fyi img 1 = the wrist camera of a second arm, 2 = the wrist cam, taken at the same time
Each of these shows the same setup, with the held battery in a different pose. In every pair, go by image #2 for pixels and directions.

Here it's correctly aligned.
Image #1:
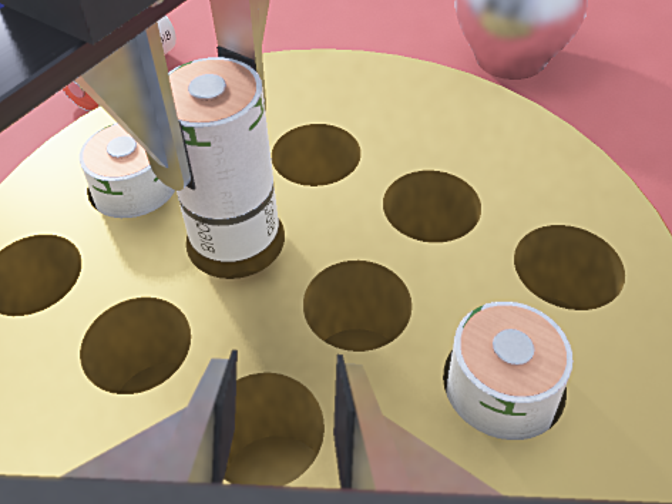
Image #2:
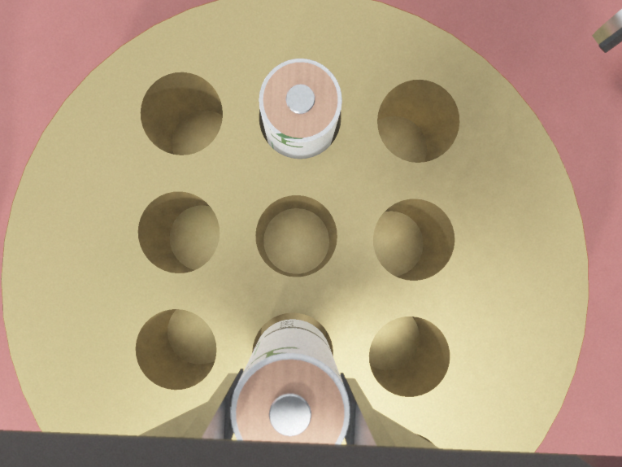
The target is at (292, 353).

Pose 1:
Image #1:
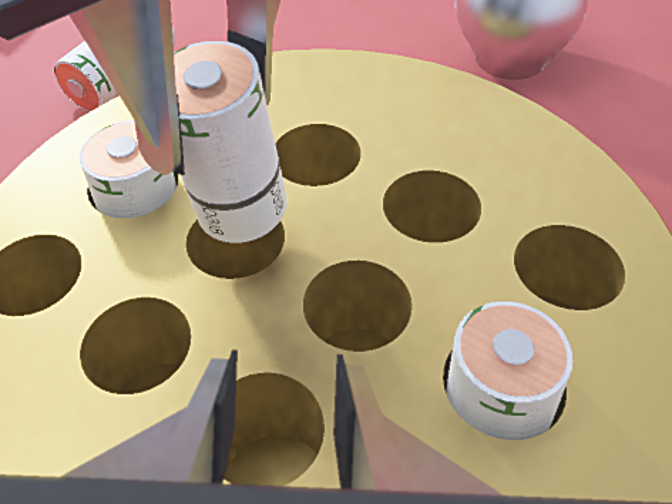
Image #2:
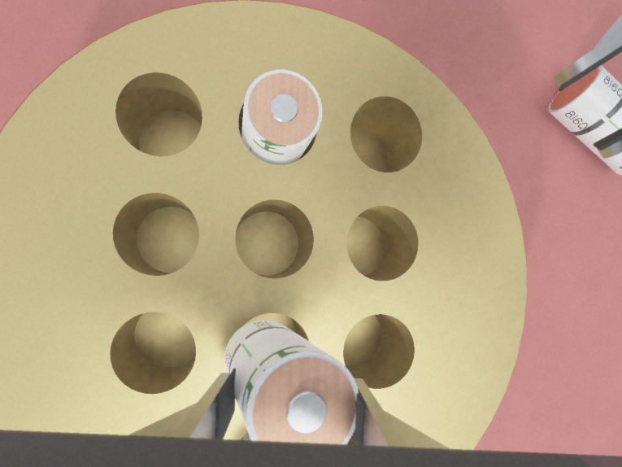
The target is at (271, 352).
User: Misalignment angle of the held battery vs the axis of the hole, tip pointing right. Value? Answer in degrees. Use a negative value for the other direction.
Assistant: -6
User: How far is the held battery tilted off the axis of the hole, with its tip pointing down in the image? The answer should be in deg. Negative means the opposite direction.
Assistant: 0
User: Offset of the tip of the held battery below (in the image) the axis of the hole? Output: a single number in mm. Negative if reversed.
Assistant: -0.7
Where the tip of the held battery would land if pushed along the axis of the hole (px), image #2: (260, 350)
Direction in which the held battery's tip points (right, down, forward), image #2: [-0.27, -0.02, 0.96]

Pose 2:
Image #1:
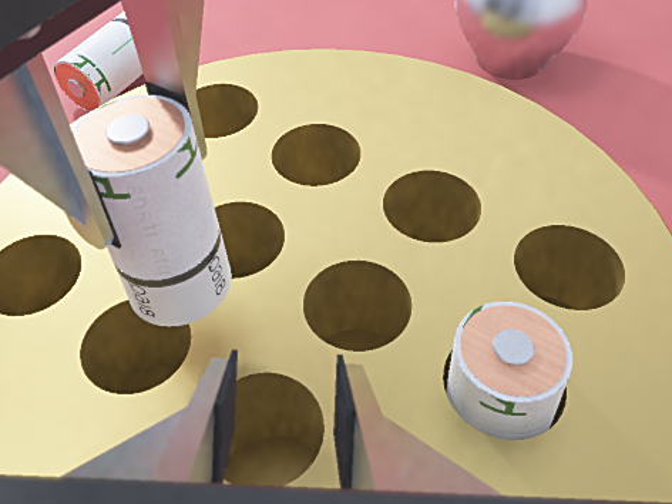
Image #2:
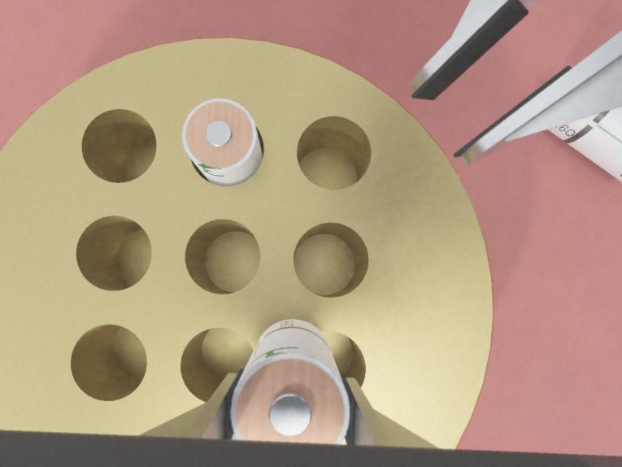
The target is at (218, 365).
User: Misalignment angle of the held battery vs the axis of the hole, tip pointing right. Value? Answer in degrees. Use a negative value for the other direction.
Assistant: 0
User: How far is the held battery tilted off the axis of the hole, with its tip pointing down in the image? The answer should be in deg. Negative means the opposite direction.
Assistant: -3
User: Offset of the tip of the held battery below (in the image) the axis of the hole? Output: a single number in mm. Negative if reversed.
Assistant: -6.1
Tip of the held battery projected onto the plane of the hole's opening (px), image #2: (292, 349)
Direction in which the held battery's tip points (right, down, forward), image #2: [0.00, -0.02, 1.00]

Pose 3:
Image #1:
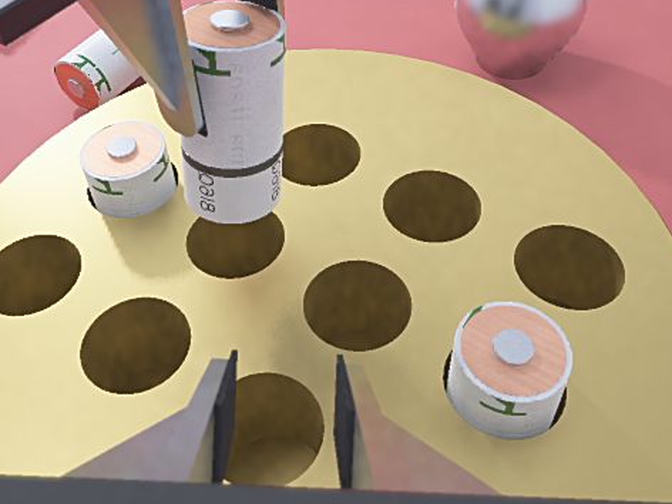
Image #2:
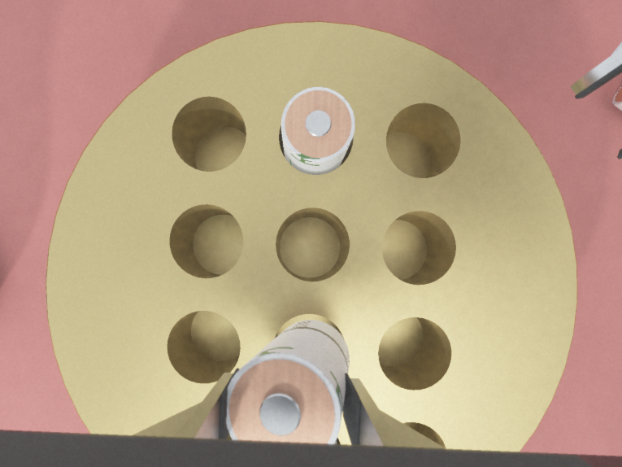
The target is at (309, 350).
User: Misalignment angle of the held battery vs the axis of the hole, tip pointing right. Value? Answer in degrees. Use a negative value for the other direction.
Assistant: 10
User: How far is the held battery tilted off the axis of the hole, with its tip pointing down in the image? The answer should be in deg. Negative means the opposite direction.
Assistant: 0
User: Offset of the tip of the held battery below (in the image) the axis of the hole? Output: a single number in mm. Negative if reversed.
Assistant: -2.4
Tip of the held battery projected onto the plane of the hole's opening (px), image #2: (309, 344)
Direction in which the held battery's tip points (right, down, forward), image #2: [0.17, -0.02, 0.99]

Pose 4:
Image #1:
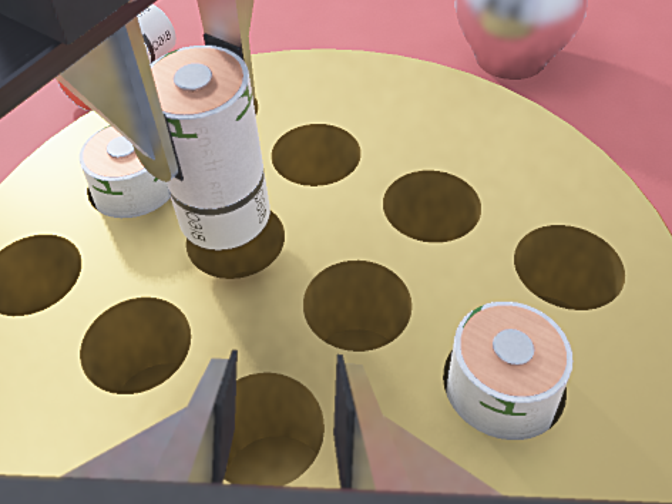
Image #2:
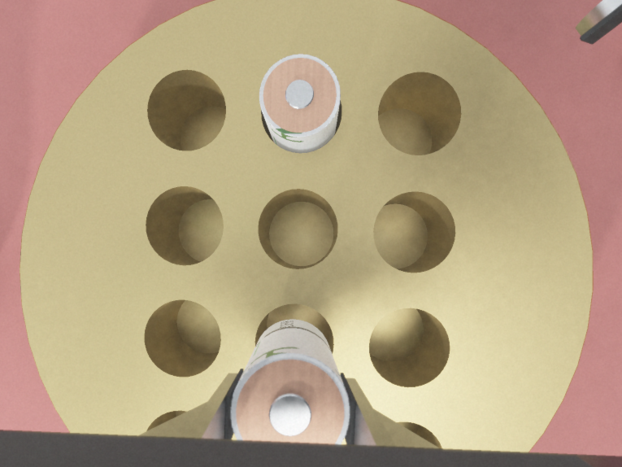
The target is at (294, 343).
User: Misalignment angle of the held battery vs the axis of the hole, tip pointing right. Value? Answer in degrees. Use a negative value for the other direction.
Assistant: -3
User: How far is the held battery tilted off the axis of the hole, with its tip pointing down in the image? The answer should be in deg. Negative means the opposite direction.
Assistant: 1
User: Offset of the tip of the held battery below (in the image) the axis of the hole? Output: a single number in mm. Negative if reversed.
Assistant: 2.6
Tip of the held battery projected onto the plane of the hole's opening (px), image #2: (294, 350)
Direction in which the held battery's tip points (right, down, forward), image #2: [0.00, -0.02, 1.00]
